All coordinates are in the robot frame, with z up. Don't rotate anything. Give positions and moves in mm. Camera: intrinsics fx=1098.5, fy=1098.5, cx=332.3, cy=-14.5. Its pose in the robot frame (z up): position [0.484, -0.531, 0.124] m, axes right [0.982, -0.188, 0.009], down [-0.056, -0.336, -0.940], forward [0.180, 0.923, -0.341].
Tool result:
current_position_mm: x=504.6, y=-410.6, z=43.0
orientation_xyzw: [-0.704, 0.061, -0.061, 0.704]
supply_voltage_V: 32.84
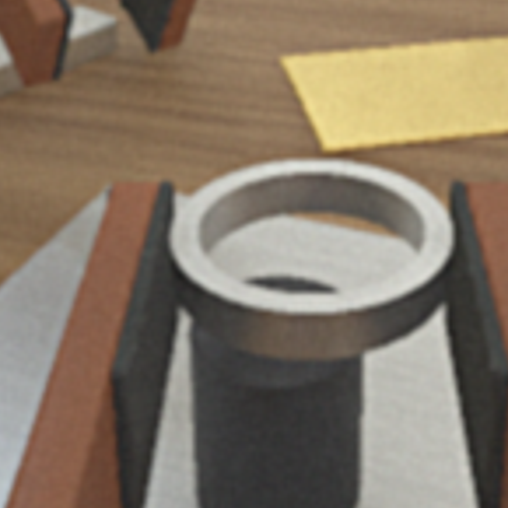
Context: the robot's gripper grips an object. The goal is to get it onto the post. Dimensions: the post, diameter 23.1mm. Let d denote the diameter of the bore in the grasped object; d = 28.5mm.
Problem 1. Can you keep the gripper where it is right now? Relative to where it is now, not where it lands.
x=0.0, y=0.0, z=0.0
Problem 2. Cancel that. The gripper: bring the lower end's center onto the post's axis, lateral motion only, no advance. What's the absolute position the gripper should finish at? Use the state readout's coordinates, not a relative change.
x=500.4, y=-408.0, z=43.0
